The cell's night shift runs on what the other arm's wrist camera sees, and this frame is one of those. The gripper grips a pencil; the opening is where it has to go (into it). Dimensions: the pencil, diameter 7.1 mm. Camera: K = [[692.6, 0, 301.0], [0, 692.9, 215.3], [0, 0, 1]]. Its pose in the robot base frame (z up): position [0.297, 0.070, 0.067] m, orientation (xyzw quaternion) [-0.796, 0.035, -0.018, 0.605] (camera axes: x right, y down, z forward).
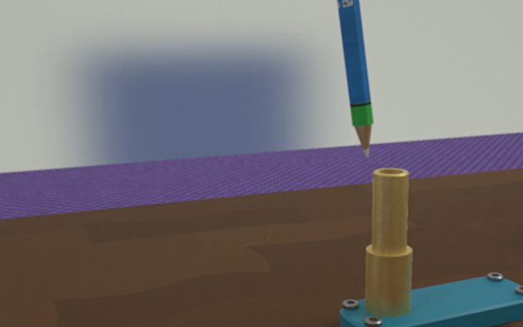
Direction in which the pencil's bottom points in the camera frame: [0.14, 0.97, 0.21]

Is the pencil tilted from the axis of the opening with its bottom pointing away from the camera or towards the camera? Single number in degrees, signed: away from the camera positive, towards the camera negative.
-2

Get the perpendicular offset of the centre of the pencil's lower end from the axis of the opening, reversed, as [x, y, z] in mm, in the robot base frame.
[8.2, -0.2, 0.0]
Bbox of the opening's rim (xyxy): [378, 169, 403, 174]

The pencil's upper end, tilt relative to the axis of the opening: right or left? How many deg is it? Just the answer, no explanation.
Left, 8°

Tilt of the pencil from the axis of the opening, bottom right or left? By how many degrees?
Right, 8°
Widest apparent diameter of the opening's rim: 25 px
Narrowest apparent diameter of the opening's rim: 5 px

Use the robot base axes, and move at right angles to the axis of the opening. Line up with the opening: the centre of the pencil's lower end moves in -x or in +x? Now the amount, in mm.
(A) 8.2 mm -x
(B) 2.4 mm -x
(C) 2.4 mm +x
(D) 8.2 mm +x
D

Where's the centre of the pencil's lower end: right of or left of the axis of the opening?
Left

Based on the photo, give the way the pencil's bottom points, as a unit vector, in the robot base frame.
[0.12, -0.06, -0.99]
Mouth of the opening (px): [390, 171]
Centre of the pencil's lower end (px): [366, 156]
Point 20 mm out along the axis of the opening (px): [392, 112]
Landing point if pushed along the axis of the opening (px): [366, 172]
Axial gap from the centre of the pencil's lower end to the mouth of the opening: 5.2 mm

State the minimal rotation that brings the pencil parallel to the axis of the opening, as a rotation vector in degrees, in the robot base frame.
[4, 7, 0]
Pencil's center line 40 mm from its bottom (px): [352, 34]
